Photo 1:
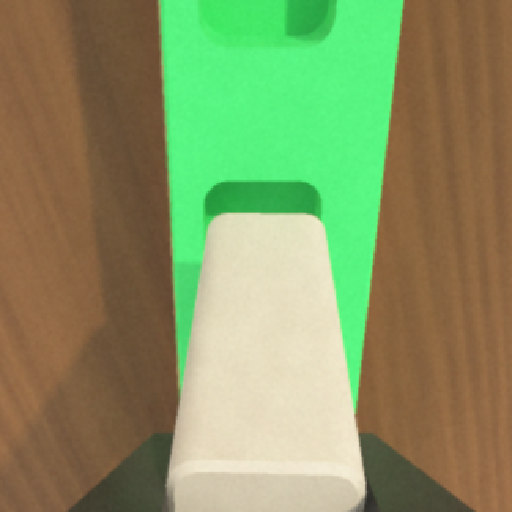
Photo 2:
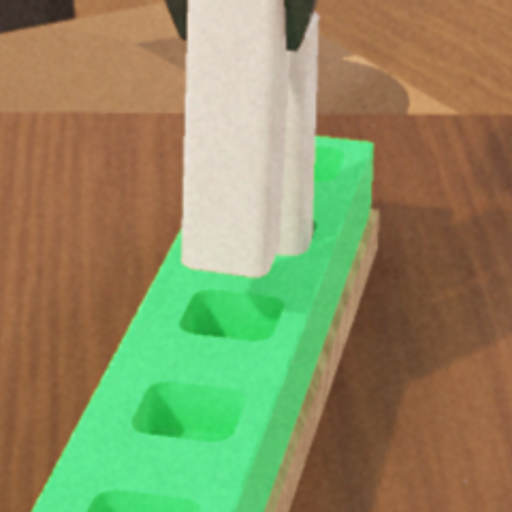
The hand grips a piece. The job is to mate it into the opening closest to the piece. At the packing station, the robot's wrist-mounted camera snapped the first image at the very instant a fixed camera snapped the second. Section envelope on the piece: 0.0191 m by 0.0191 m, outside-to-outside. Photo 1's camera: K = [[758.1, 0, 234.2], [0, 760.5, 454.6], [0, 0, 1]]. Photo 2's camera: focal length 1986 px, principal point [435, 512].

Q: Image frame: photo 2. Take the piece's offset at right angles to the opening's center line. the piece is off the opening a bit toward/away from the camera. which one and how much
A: toward, 1 mm

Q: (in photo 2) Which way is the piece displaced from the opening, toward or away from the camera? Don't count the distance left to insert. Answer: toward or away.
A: toward

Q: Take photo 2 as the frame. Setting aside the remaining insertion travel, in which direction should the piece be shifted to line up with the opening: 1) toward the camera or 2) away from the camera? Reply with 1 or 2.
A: 2

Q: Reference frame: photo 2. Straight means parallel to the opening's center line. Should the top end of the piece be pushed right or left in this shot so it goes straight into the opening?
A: Left.

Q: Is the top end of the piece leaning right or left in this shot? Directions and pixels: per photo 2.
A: Right.

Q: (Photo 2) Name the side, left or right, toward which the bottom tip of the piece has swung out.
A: left
